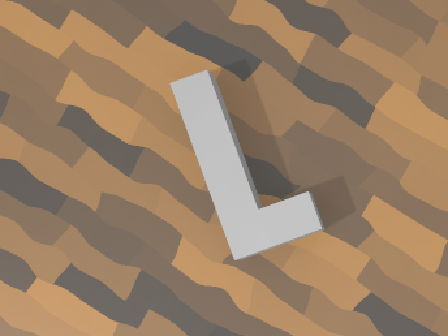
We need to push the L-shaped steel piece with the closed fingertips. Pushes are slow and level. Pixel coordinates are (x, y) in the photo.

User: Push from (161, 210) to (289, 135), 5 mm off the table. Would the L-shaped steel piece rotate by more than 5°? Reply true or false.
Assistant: true
